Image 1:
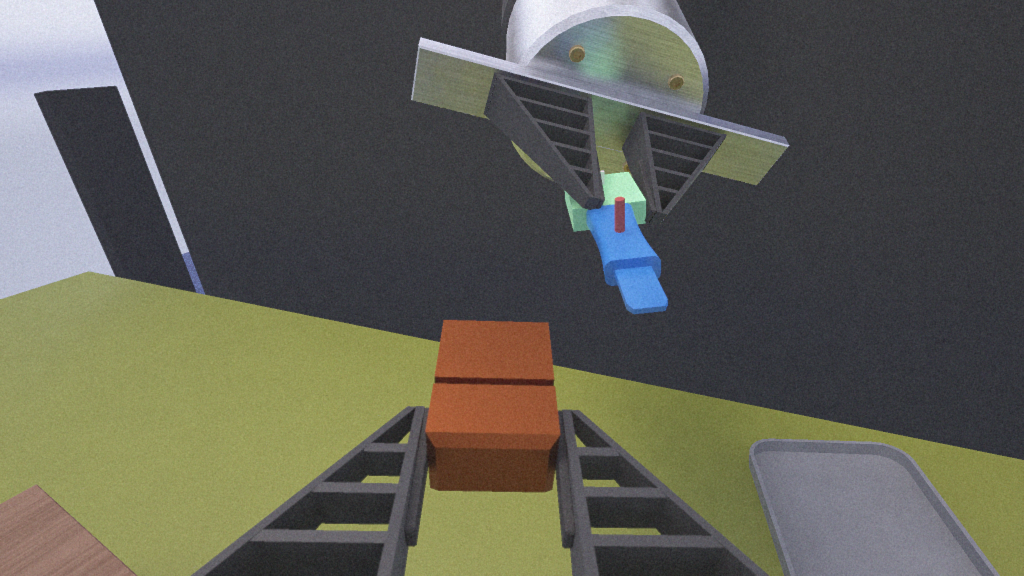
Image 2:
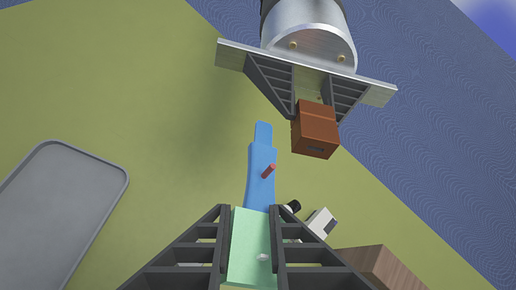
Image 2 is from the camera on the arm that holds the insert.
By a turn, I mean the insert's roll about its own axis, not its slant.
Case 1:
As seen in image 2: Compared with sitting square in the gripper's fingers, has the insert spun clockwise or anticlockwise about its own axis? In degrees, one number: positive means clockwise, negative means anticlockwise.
22
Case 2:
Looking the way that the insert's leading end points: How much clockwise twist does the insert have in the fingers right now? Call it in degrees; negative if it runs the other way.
22
